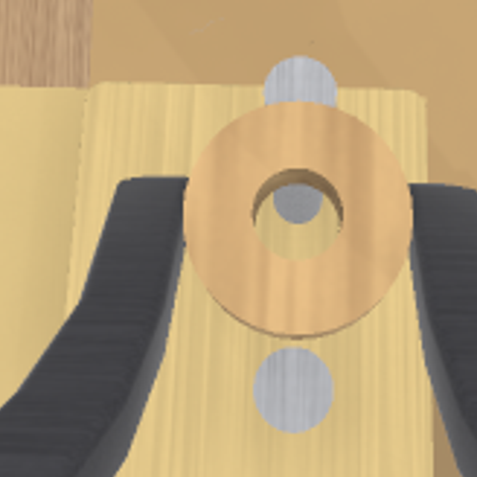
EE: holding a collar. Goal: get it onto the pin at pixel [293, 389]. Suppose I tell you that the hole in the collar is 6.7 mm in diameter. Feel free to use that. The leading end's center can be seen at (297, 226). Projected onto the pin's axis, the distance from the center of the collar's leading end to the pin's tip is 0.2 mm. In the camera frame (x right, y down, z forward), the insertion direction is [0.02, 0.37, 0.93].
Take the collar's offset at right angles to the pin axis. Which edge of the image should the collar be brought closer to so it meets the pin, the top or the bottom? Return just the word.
bottom
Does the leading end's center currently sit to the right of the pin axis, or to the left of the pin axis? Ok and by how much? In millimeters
right, 0.4 mm
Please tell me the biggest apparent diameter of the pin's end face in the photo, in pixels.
86 px
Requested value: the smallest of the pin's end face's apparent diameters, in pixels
80 px
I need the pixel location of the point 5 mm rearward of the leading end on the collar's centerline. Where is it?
(297, 217)
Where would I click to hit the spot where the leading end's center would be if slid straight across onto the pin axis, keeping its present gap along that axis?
(293, 389)
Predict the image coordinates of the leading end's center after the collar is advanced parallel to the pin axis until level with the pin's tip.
(297, 227)
